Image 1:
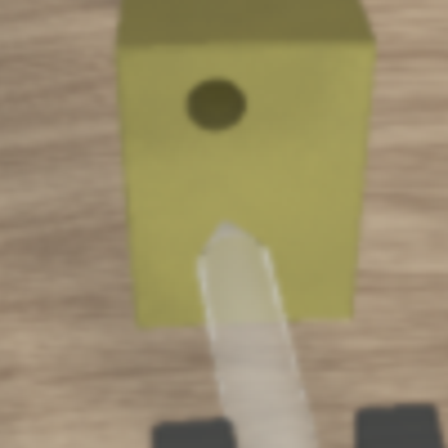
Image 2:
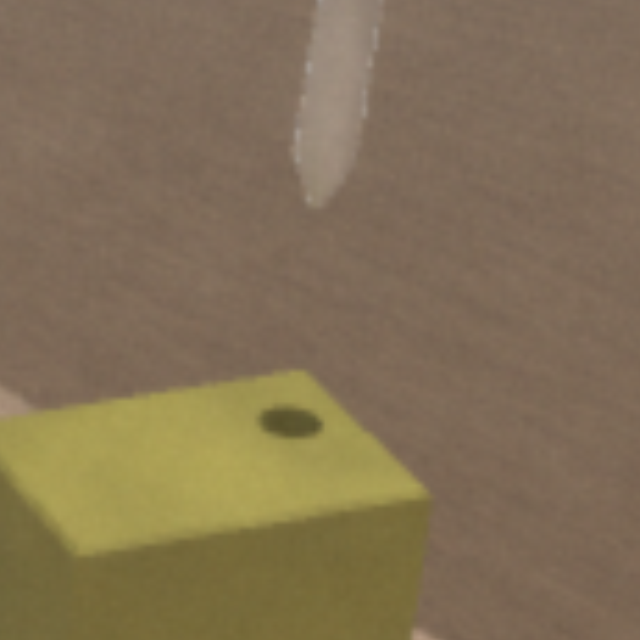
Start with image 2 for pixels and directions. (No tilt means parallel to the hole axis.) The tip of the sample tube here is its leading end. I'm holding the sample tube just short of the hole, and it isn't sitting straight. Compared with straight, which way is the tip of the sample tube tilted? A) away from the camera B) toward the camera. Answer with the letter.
A

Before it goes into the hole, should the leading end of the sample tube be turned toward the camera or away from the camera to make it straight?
toward

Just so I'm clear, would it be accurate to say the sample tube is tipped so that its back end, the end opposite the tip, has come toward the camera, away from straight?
Yes

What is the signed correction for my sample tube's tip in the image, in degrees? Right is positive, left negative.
2.5°

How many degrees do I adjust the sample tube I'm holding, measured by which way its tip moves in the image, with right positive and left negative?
2.5°

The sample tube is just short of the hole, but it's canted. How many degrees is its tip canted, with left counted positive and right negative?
+2.5°
